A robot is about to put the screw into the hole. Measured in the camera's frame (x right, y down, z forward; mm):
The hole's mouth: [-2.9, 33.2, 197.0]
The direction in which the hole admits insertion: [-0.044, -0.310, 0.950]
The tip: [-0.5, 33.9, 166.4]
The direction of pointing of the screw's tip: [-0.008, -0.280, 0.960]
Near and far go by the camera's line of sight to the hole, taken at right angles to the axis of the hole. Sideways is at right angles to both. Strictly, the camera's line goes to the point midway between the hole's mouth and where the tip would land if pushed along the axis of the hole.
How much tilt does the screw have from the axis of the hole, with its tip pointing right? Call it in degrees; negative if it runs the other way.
2
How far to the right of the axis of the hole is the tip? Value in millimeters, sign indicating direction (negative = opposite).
1.6
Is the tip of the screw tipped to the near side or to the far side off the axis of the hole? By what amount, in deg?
Far side, 2°
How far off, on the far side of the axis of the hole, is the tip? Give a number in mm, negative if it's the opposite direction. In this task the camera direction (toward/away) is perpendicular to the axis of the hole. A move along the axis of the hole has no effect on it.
-8.8
